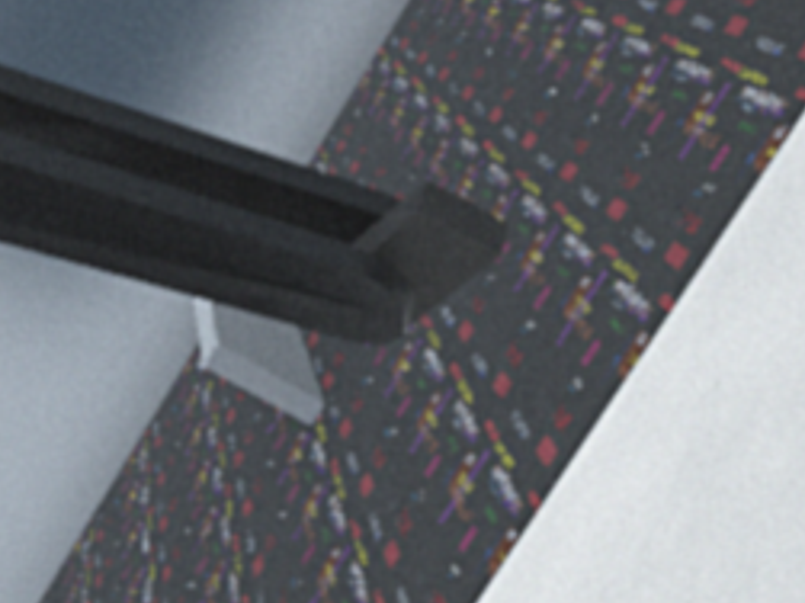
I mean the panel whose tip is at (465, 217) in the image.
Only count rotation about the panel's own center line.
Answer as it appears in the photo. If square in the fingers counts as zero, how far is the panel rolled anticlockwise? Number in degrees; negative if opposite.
6

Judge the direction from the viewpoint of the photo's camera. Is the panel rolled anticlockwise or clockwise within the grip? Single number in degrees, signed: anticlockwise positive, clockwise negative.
6
